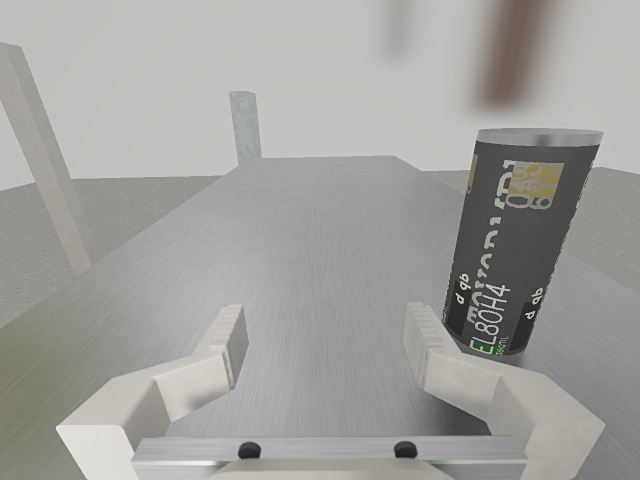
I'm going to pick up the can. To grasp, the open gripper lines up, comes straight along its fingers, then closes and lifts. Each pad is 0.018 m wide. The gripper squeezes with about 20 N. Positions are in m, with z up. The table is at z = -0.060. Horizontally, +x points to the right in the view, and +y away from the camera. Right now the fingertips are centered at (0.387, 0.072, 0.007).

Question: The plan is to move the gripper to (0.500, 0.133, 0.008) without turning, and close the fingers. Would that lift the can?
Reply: Yes
